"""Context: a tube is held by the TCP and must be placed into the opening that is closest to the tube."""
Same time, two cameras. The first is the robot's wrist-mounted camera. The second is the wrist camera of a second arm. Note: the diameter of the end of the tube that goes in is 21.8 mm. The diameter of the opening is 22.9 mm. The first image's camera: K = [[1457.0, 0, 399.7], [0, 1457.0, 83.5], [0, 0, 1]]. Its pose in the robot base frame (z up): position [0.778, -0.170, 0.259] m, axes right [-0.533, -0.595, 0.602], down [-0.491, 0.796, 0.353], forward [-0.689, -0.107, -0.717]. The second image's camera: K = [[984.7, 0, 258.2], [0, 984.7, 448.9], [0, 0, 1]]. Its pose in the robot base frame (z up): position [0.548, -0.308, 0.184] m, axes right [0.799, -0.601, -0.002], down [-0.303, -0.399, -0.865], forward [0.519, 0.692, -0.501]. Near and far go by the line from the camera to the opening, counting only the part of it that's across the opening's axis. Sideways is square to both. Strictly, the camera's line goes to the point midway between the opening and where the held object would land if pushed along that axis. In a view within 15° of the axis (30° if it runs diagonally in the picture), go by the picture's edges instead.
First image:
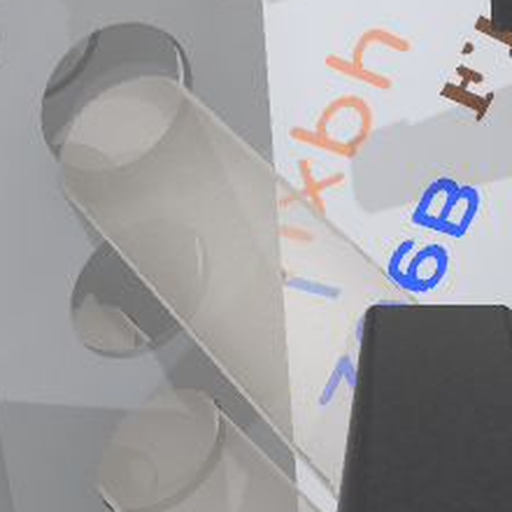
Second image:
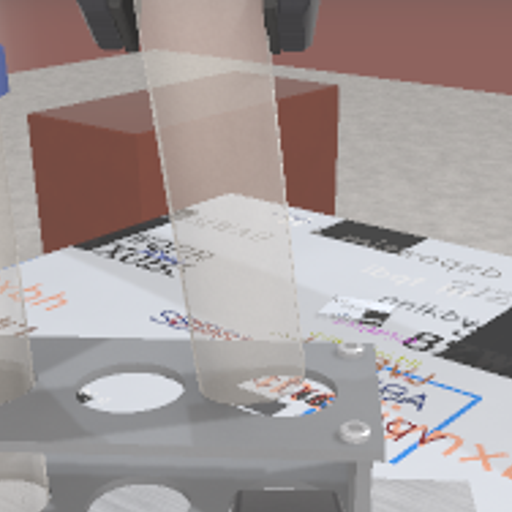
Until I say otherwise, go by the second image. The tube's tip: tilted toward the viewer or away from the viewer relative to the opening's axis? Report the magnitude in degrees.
1° toward

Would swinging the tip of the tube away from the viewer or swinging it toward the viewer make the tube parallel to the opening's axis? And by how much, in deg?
1° away
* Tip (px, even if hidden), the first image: (128, 142)
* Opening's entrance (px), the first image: (119, 101)
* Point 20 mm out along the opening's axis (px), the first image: (191, 158)
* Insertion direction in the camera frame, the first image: [-0.60, -0.35, 0.72]
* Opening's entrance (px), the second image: (281, 390)
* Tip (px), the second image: (252, 383)
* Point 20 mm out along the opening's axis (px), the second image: (282, 297)
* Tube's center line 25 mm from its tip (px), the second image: (236, 266)
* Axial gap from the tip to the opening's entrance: 1 mm
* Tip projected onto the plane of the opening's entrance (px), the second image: (252, 389)
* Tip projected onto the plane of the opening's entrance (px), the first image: (123, 138)

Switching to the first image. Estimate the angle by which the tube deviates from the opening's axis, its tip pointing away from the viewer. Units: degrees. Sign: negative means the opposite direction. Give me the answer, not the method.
-5
